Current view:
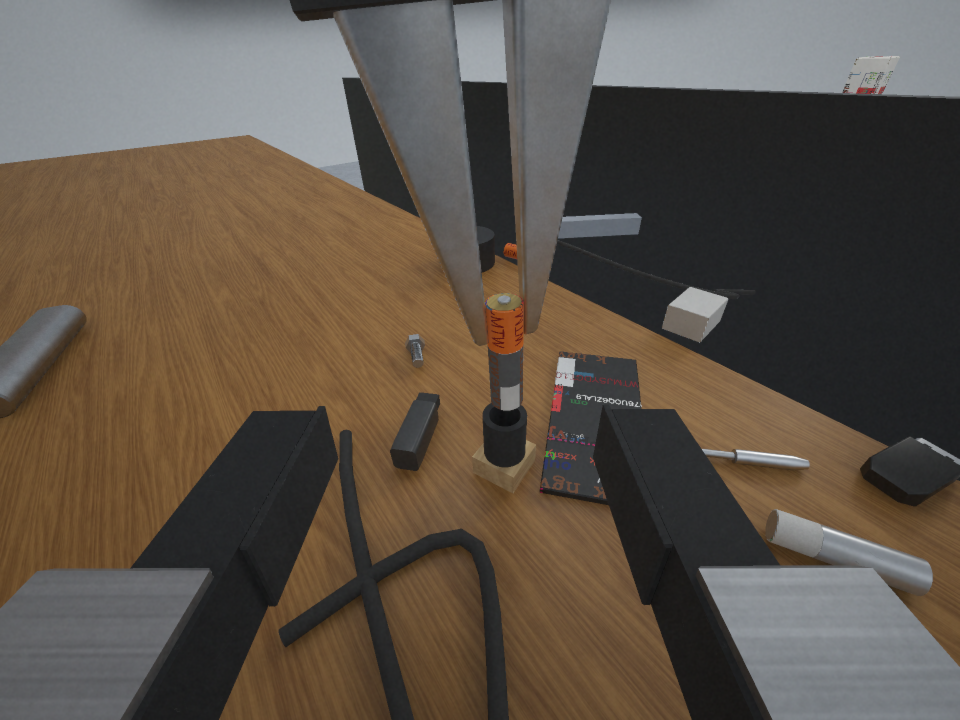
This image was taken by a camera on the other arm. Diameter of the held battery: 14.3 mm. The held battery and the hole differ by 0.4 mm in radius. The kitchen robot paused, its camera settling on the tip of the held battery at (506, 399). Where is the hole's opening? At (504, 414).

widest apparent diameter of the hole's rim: 32 px
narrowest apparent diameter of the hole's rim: 22 px
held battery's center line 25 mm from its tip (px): (505, 355)
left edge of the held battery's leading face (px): (490, 399)
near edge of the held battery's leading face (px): (506, 411)
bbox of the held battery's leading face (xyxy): [490, 389, 522, 411]
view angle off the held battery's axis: 46 degrees
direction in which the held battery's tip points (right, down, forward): [0.06, 0.79, 0.62]
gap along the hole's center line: 13.5 mm
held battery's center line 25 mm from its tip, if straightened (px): (507, 354)
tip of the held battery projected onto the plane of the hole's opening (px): (506, 420)
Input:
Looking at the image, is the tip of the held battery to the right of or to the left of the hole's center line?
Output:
right
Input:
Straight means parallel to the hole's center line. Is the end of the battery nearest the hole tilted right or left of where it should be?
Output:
right
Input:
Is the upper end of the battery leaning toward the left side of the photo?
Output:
Yes
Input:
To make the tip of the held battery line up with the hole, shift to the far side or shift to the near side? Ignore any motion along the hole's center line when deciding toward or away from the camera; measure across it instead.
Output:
far side
